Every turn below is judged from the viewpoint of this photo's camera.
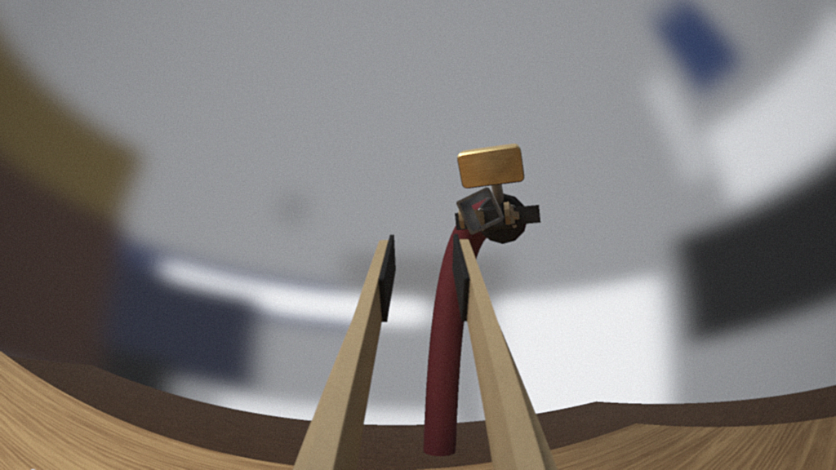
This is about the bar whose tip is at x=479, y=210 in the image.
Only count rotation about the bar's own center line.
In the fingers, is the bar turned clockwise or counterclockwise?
Counterclockwise
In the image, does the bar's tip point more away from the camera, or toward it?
Toward
